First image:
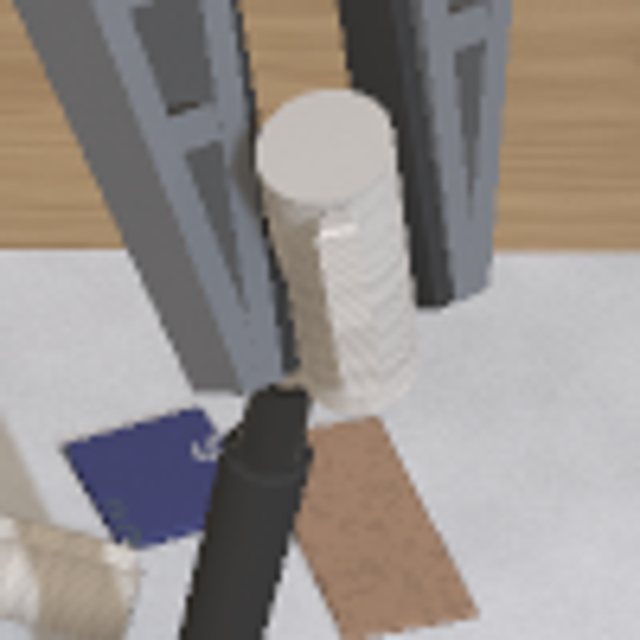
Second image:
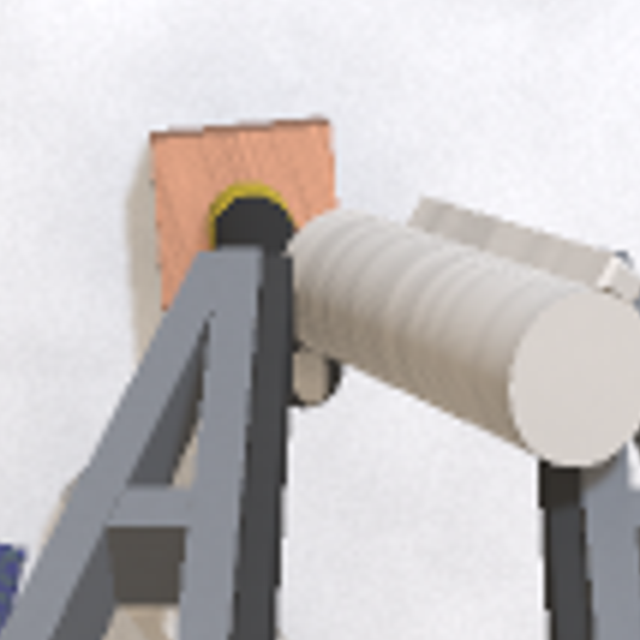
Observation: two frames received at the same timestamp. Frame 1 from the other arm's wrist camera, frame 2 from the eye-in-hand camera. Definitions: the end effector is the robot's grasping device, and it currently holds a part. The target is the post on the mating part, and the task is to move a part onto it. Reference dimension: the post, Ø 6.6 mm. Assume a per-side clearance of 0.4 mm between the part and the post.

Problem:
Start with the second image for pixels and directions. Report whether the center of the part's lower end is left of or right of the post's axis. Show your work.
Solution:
Leading end at (340, 280), post at (313, 391)
Gap along the axis ≈ 3.3 mm
Pushed straight on, it lands at (335, 272)
Its miss has a component of 22.0 px right
Scale that way ≈ 13.07 px/mm
Offset = 22.0 / 13.07 = 1.7 mm
Final answer: right
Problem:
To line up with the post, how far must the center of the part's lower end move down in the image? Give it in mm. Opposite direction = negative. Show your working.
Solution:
Leading end at (340, 280), post at (313, 391)
Gap along the axis ≈ 3.3 mm
Pushed straight on, it lands at (335, 272)
Its miss has a component of 118.8 px up in the image
Scale that way ≈ 13.06 px/mm
Offset = 118.8 / 13.06 = 9.1 mm
Final answer: 9.1
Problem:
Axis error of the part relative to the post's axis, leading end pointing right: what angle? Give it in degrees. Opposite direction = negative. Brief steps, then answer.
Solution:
Leading end at (340, 280)
30 mm back along its center line: (558, 368)
If it were straight, that would be at (392, 373)
The difference has a component of 171.9 px right
At about 16.04 px/mm, that's 171.9 / 16.04 = 10.7 mm
Its tail end leans asin(10.7 / 30) = 21° that way, so its leading end points left
Final answer: -21
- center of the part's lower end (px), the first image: (359, 364)
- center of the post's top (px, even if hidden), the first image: (298, 324)
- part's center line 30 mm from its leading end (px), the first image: (327, 167)
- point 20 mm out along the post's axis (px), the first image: (340, 159)
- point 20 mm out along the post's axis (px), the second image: (341, 463)
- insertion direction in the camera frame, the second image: [-0.14, -0.02, 0.99]
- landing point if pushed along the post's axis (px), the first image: (352, 389)
